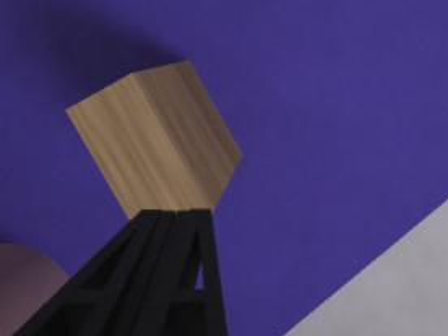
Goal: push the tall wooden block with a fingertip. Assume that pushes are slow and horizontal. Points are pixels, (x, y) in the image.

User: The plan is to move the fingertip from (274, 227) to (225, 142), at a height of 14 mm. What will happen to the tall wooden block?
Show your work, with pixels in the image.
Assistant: In the image, it goes mostly up.
The center of mass is at (171, 136). Projected to the push's height, it's at (188, 124).
The push's line passes right of the center of mass.
Pushing up, right of the center of mass, turns it counterclockwise.
Answer: It slides, and turns counterclockwise by about 10° (seen from above).
